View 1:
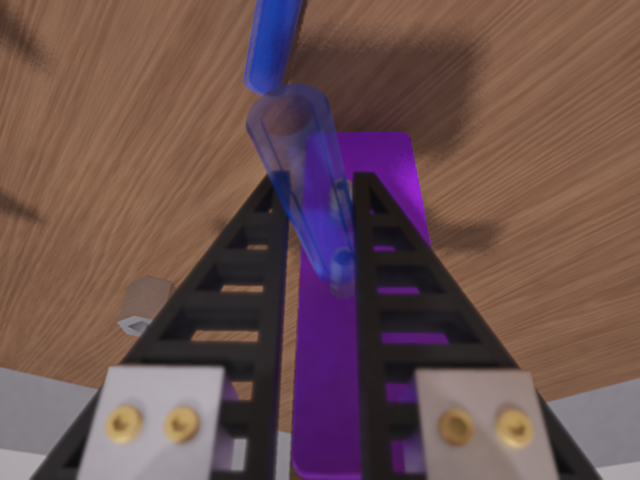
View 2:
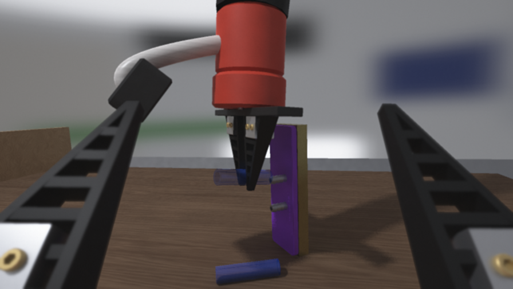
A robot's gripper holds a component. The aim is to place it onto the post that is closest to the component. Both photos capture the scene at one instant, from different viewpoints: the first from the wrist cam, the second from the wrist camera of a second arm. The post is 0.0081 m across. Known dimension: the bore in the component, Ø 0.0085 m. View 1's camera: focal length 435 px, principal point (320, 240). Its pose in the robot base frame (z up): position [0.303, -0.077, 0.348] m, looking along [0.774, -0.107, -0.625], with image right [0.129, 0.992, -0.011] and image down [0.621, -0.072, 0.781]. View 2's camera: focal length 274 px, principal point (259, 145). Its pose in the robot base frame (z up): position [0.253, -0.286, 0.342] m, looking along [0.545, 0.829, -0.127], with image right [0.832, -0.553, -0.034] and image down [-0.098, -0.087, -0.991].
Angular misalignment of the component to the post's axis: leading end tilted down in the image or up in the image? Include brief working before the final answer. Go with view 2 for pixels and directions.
Leading end at (268, 177)
50 mm back along its center line: (220, 177)
If it were straight, that would be at (216, 185)
The difference has a component of 7.4 px up in the image
At about 1.22 px/mm, that's 7.4 / 1.22 = 6.1 mm
Its rear end leans asin(6.1 / 50) = 7° that way, so its leading end points down in the image
=> Down

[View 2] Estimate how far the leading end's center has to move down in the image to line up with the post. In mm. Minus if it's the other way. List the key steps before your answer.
Leading end at (268, 177), post at (270, 180)
Gap along the axis ≈ 2.9 mm
Pushed straight on, it lands at (271, 176)
Its miss has a component of 3.6 px up in the image
Scale that way ≈ 1.09 px/mm
Offset = 3.6 / 1.09 = 3.3 mm
=> 3.3

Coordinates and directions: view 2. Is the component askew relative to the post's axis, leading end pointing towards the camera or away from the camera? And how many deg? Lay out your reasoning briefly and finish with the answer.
If it were straight, the component would be seen about 62° from end-on
It's seen about 50° from end-on
Its rear end leans 62 - 50 = 12° towards the camera, so its leading end points away from the camera
=> Away, 12 degrees

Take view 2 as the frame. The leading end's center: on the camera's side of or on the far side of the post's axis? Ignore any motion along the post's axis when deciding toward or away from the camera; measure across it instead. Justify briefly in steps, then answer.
View 2: leading end at (268, 177), post at (270, 180)
View 1: leading end at (338, 261), post at (344, 256)
Let g be the gap along the axis, d the offset away from view 2's camera, and s the offset downward in view 2
s ≈ -3.4 mm
In view 2 it looks 1.3 mm out along the axis: 0.88 g + 0.47 d = 1.3
In view 1 it looks -1.4 mm across the axis (right is positive): 0.94 d - 0.34 s = -1.4
Solving: g = 2.9 mm, d = -2.7 mm
=> Camera's side

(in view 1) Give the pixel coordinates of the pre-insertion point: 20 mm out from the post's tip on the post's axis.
(346, 205)

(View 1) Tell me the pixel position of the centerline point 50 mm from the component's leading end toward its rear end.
(292, 129)

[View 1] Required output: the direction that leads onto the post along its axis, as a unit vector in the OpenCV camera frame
[0.02, 0.62, 0.78]

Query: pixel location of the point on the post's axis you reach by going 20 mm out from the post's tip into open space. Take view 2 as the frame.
(251, 183)

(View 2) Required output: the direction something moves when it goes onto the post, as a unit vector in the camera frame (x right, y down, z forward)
[0.89, -0.09, 0.45]

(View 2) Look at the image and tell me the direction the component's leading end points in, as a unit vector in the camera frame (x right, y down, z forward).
[0.79, 0.07, 0.61]

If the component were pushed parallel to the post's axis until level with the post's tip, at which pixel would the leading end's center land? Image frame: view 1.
(338, 268)

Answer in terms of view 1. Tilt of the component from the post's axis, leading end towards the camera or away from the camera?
Away

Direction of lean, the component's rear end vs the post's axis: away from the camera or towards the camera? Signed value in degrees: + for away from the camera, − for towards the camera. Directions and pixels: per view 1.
-11
